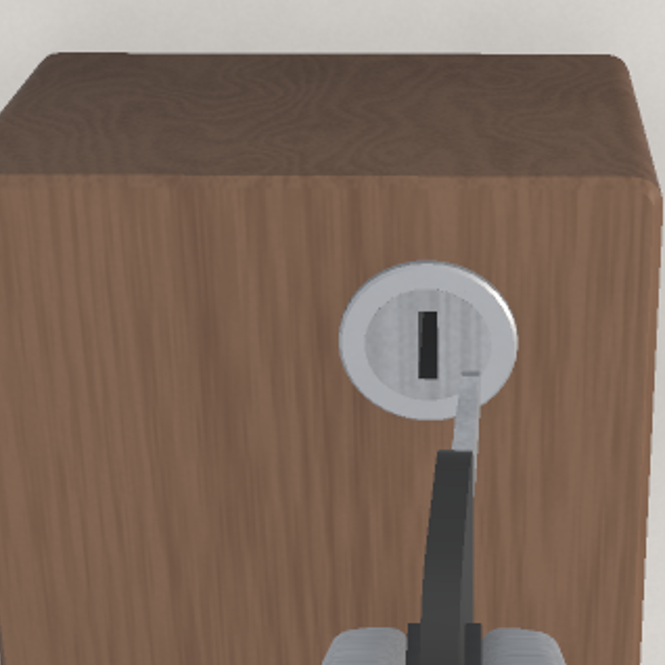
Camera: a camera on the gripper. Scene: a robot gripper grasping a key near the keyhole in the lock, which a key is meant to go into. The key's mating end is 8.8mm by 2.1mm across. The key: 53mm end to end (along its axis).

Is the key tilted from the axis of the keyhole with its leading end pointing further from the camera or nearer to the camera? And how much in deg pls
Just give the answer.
0.5 degrees nearer
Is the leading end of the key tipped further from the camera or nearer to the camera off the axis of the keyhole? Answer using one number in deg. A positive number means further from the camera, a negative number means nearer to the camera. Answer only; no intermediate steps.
-0.5
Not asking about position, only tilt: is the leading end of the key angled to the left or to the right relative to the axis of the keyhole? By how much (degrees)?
2.4 degrees right
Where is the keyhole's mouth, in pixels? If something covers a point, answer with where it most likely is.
(427, 345)
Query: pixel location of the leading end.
(471, 381)
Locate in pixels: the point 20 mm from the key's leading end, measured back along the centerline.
(461, 490)
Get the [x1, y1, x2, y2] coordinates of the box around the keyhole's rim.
[417, 311, 437, 379]
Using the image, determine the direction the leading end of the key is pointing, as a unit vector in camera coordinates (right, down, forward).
[0.06, -0.36, 0.93]
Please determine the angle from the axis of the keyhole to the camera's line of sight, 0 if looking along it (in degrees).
30.4
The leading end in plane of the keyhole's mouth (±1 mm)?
No
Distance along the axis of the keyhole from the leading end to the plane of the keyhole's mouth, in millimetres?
8 mm
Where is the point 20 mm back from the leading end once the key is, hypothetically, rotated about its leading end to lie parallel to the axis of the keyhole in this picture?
(469, 489)
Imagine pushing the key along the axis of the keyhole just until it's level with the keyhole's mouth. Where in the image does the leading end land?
(471, 346)
